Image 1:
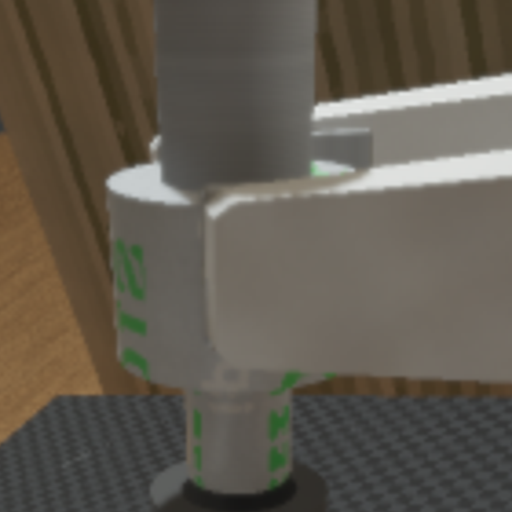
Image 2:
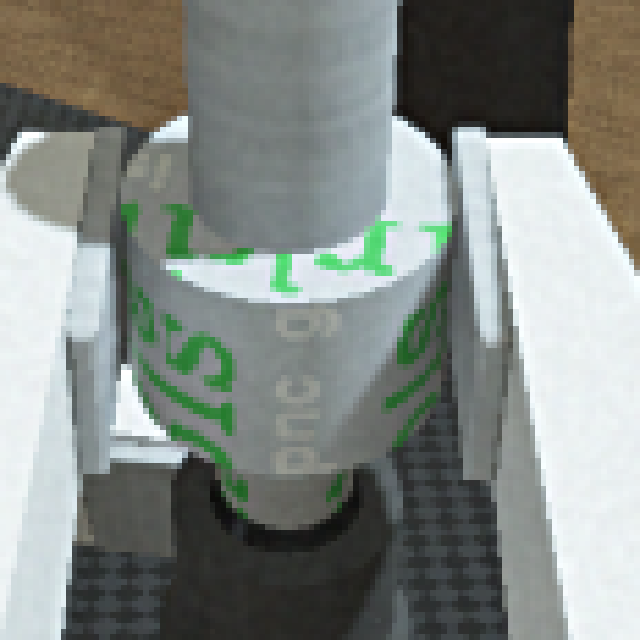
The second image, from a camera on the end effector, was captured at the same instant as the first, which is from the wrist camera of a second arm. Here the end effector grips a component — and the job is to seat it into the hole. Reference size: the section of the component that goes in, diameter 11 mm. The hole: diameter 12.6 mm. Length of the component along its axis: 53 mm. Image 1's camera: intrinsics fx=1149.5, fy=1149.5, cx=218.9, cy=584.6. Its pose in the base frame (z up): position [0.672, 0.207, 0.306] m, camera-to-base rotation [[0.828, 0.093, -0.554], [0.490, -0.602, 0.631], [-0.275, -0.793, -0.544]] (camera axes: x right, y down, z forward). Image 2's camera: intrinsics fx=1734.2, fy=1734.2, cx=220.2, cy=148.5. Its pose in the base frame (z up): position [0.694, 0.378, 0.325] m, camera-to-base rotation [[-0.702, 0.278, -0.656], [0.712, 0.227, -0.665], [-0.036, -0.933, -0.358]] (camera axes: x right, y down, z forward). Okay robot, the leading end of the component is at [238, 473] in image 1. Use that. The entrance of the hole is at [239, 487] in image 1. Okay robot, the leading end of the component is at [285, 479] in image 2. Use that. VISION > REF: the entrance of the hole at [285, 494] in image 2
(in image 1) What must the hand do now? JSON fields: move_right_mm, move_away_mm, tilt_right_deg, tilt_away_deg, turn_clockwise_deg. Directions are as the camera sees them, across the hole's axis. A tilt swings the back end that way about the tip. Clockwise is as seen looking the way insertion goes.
{"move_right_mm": 0.0, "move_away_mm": 0.0, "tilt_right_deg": 0, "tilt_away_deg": 0, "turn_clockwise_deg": 0}

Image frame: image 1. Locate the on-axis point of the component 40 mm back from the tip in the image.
[235, 67]

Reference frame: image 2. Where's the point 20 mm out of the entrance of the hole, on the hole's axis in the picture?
[287, 314]

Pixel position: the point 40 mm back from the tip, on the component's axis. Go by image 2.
[290, 80]

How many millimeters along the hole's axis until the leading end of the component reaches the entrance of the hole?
2 mm

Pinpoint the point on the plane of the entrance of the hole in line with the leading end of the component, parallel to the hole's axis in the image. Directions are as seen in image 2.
[285, 494]

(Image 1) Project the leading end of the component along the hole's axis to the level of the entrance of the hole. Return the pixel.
[239, 487]
